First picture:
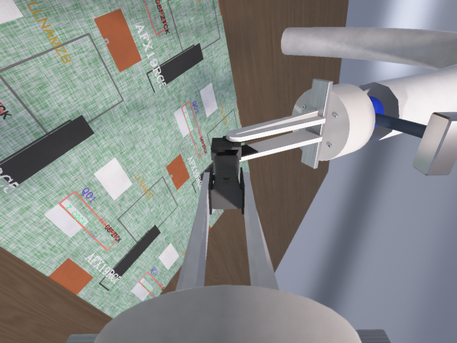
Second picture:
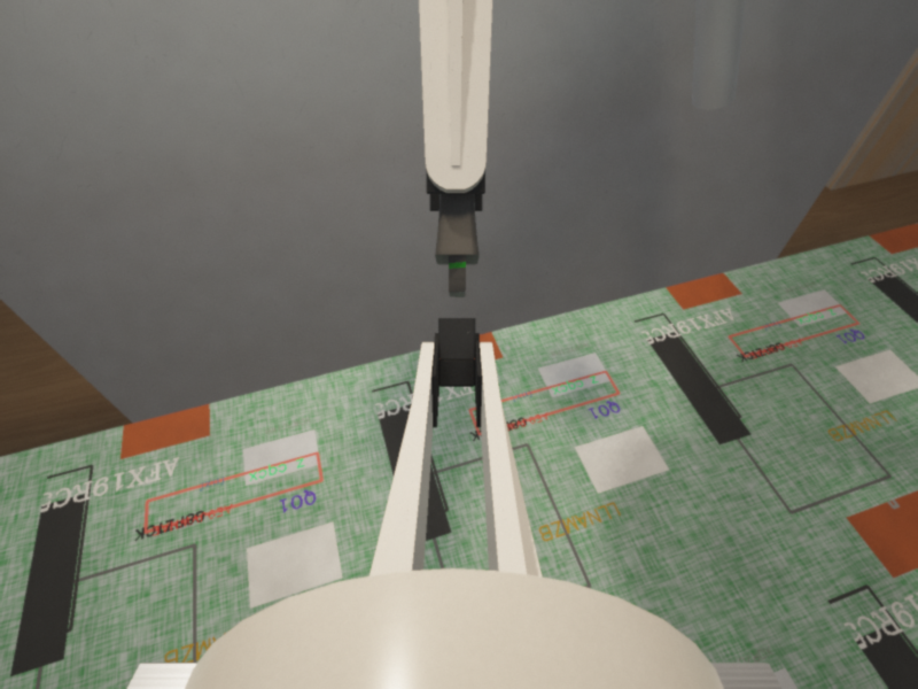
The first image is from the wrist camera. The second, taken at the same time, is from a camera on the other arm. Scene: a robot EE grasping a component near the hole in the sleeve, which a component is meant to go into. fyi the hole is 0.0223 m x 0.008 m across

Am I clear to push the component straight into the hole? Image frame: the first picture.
Yes. It's lined up and straight, so guide it straight in.
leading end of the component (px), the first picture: (226, 158)
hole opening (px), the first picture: (226, 153)
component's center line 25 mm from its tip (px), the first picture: (226, 172)
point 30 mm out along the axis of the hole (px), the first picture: (226, 169)
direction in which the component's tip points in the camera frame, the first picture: [-0.01, -0.48, 0.88]
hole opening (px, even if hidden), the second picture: (457, 320)
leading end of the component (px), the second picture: (457, 294)
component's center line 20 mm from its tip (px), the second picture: (457, 241)
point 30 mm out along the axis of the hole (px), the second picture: (457, 241)
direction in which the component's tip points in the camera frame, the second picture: [0.00, 1.00, -0.02]
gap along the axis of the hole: 9.7 mm
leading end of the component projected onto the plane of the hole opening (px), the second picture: (457, 320)
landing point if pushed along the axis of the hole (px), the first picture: (226, 153)
